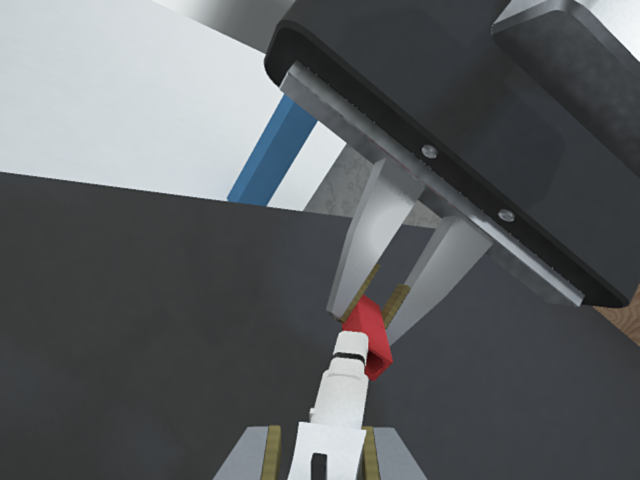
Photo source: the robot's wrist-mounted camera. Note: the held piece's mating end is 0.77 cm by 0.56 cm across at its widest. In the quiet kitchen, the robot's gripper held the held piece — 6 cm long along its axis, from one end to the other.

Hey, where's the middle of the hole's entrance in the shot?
(368, 362)
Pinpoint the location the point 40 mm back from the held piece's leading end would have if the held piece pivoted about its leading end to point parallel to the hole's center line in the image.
(367, 469)
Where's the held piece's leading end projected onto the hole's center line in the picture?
(372, 382)
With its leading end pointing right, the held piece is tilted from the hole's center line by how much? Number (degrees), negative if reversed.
+9
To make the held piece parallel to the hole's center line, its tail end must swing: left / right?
Right
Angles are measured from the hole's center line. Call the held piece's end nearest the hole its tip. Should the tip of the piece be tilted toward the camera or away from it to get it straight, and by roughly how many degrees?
Toward the camera, 4°
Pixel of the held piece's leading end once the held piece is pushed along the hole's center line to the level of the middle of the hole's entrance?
(351, 322)
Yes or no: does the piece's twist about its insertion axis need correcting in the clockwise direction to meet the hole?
Yes
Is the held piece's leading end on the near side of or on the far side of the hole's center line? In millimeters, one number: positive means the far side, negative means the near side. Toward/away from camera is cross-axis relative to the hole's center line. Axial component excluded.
-13
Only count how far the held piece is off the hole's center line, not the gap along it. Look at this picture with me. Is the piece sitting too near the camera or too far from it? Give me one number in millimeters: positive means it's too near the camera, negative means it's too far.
+13 mm
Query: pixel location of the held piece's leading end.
(353, 341)
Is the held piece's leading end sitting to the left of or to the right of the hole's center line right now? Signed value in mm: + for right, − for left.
-3
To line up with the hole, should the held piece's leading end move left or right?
Right
